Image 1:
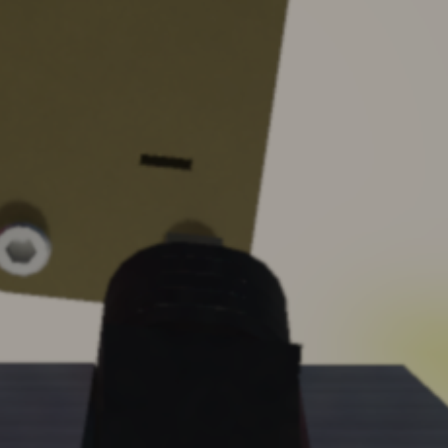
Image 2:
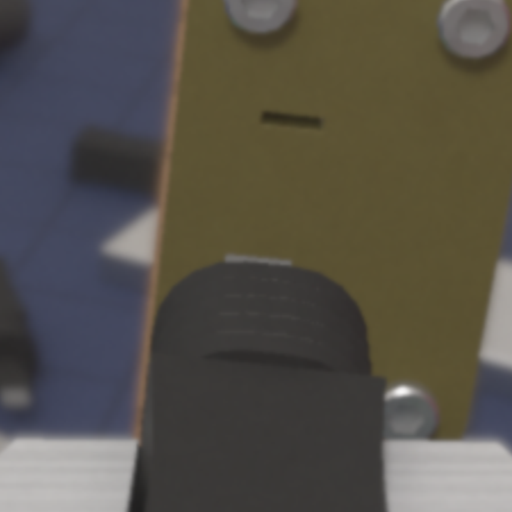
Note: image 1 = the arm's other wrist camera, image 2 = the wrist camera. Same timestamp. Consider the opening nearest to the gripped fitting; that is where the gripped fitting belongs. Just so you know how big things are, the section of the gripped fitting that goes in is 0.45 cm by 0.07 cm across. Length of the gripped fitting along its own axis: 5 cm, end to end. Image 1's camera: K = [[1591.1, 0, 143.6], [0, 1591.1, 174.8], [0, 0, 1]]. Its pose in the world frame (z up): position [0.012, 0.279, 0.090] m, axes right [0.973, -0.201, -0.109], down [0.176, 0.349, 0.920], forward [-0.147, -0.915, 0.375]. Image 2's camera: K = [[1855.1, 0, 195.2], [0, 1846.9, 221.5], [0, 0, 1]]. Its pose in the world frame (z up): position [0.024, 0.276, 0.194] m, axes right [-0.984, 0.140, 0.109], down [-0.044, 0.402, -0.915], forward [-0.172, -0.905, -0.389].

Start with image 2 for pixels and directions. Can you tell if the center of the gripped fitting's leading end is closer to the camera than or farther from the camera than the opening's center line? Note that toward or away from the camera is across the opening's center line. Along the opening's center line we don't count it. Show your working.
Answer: Image 2: tip at (258, 262), opening at (292, 121)
Image 1: tip at (194, 238), opening at (165, 161)
Let g be the gap along the axis, d the offset away from image 2's camera, and s the offset to the right in image 2
s ≈ -2.6 mm
In image 2 it looks 9.6 mm out along the axis: 0.34 g + 0.94 d + 0.02 s = 9.6
In image 1 it looks 6.1 mm out along the axis: 0.37 g - 0.93 d + 0.04 s = 6.1
Solving: g = 22.3 mm, d = 2.2 mm
So: farther

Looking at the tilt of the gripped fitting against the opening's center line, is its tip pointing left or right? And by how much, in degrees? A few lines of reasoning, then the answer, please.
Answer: Tip at (258, 262)
30 mm back along its center line: (258, 486)
If it were straight, that would be at (253, 489)
The difference has a component of 4.5 px right
At about 18.67 px/mm, that's 4.5 / 18.67 = 0.2 mm
Its rear end leans asin(0.2 / 30) = 0° that way
So: 0°

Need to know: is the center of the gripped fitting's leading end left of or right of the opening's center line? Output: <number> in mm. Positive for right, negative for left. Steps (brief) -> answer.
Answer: Tip at (258, 262), opening at (292, 121)
Gap along the axis ≈ 22.5 mm
Pushed straight in, it lands at (260, 147)
Its miss has a component of 32.2 px left
Scale that way ≈ 12.61 px/mm
Offset = 32.2 / 12.61 = 2.6 mm
So: -2.6
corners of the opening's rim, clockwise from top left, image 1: (140, 153), (192, 159), (190, 170), (139, 164)
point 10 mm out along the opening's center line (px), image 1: (164, 203)
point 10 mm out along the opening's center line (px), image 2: (293, 166)
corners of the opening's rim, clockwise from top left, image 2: (262, 111), (324, 118), (322, 131), (260, 124)
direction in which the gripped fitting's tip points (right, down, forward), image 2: [0.03, -0.38, 0.92]
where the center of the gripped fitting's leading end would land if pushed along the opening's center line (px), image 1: (192, 139)

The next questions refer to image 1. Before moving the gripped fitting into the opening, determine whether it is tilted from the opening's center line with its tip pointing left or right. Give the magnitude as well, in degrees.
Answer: 0°

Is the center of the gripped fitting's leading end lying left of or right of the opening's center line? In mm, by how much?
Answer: right, 2.5 mm
